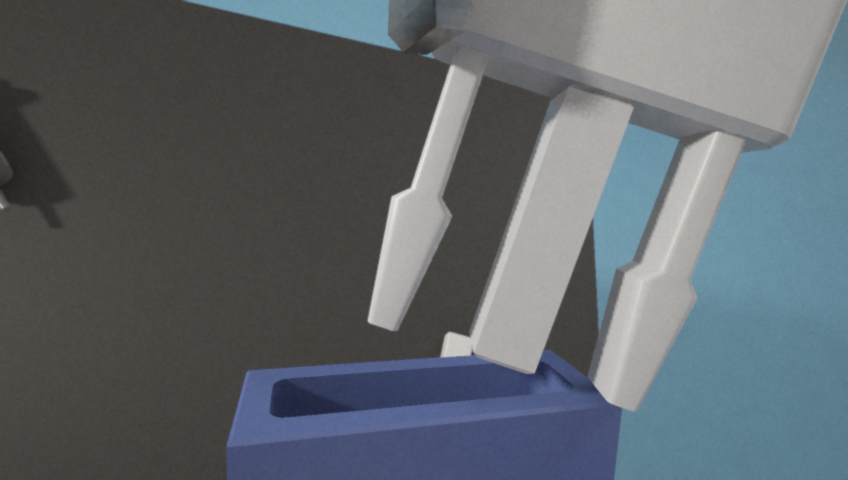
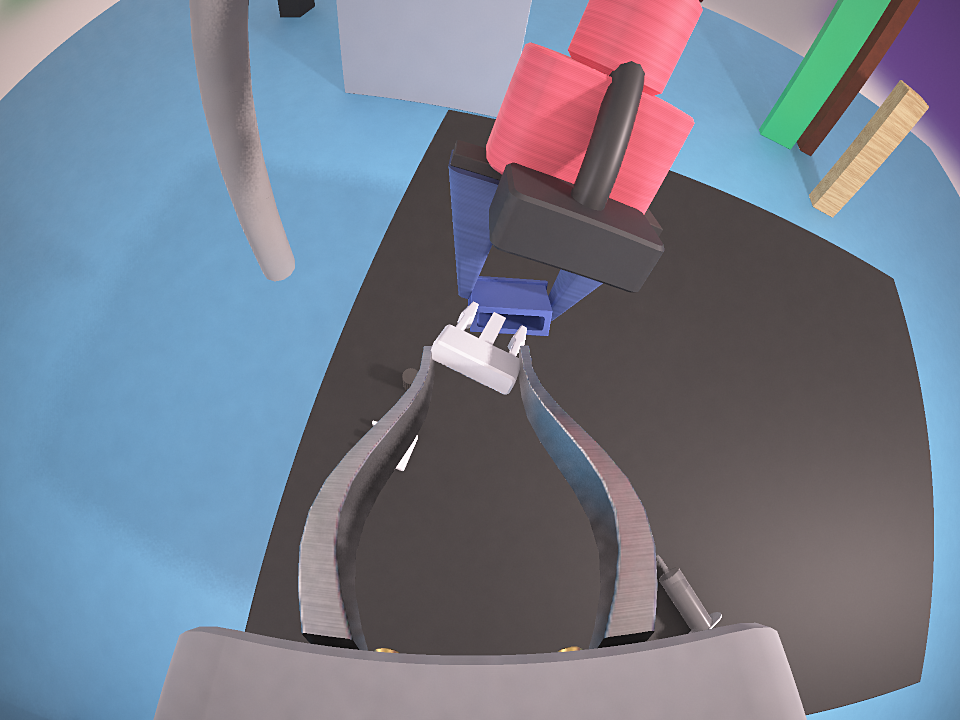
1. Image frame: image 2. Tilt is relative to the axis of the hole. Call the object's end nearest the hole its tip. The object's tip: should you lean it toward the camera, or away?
toward
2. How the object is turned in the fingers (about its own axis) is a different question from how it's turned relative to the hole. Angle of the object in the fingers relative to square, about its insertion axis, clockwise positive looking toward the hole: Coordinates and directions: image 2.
+21°
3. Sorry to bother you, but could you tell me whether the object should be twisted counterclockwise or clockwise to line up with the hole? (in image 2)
Counterclockwise
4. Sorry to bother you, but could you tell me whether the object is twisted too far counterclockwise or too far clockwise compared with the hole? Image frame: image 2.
Clockwise
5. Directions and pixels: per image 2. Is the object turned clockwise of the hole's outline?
Yes.
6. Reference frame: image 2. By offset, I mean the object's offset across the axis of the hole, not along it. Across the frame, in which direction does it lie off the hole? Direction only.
left
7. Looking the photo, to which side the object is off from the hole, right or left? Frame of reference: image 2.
Left
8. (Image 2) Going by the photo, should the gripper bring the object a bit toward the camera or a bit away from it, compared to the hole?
A bit away from the camera, 4.0 mm.
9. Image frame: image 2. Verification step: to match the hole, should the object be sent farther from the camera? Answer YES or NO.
YES
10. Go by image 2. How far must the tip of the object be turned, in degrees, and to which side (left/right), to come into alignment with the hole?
15 degrees, left
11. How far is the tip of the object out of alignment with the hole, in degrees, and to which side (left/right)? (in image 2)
15 degrees, right
